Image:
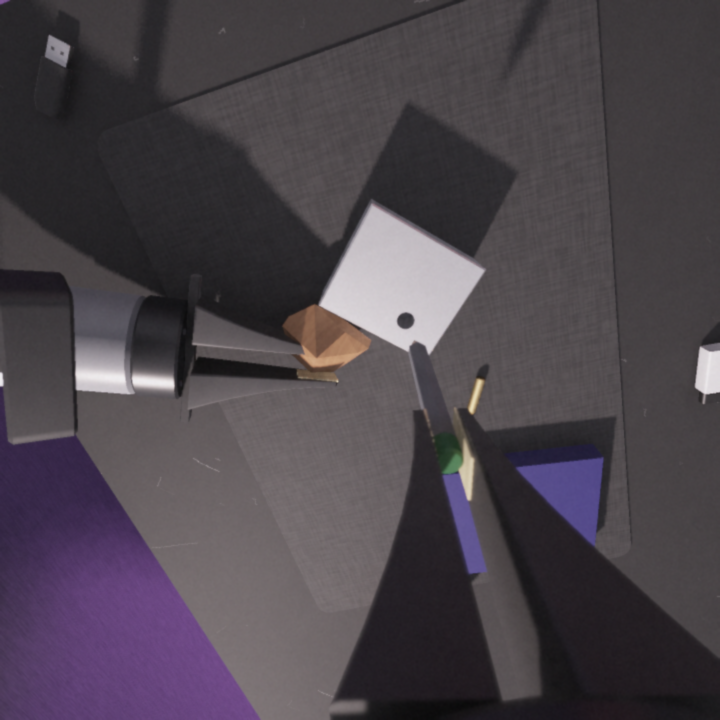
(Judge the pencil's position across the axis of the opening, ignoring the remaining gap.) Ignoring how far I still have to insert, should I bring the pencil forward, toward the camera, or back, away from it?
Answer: I should bring it back.
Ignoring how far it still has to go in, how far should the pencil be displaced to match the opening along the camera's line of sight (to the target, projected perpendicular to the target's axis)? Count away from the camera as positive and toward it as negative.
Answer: +4.1 mm
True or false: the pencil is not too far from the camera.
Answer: True
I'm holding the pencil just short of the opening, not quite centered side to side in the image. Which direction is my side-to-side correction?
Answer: Leftward.
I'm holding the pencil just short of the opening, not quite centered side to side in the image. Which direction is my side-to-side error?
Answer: Rightward.
